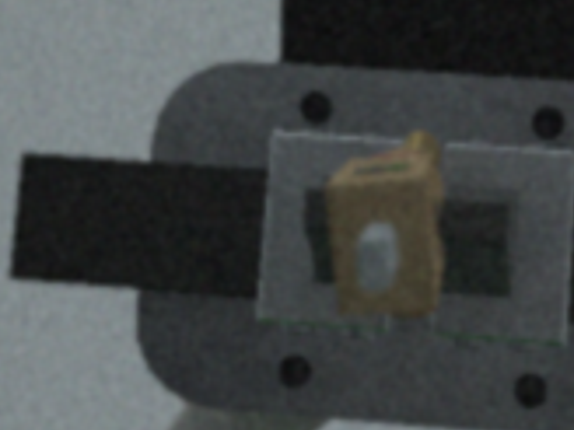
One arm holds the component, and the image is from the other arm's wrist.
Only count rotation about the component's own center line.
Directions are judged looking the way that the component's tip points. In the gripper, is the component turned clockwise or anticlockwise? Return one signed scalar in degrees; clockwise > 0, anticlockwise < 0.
9
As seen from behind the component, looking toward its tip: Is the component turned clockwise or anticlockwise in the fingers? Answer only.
Clockwise
